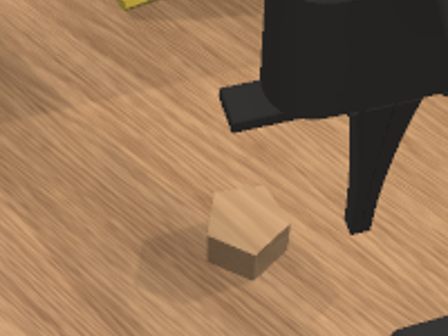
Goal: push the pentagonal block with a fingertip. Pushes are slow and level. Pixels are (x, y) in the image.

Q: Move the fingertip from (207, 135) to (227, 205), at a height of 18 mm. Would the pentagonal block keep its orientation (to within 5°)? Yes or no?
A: No
